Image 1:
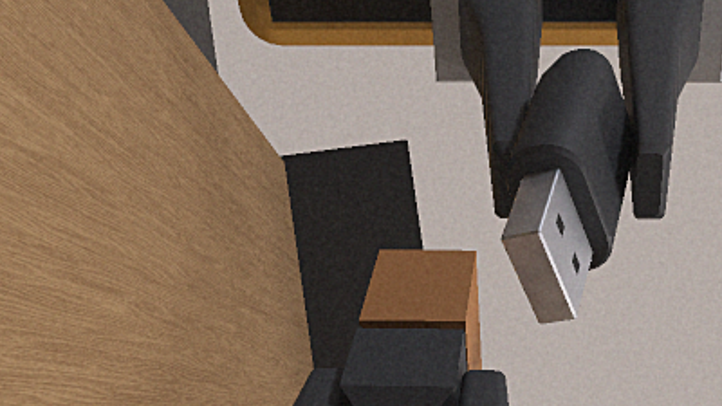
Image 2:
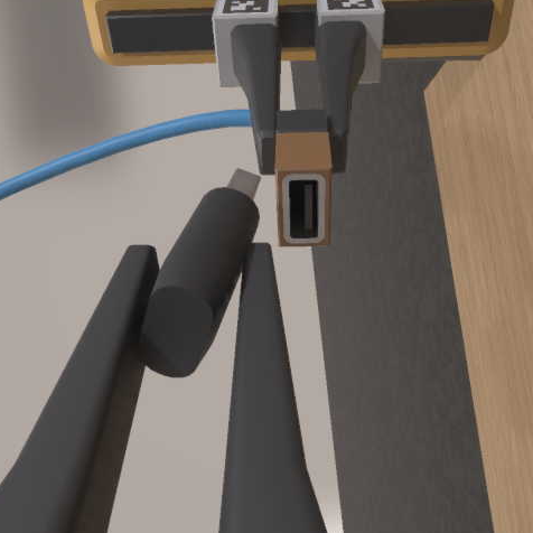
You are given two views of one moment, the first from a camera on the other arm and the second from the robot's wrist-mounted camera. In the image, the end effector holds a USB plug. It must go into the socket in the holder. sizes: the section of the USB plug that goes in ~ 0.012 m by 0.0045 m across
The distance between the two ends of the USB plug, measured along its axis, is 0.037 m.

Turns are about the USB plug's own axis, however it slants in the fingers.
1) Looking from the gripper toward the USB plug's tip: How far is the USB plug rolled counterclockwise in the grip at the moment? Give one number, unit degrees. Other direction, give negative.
-20
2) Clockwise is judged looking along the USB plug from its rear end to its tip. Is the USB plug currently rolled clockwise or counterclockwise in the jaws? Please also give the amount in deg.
Clockwise, 20°
